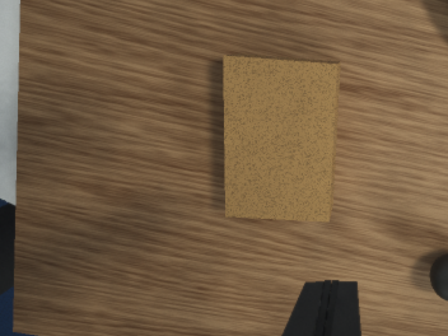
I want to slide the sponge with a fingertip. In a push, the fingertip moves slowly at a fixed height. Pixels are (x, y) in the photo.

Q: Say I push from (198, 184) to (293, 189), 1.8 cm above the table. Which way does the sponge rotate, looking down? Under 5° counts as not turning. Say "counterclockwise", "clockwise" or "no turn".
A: counterclockwise
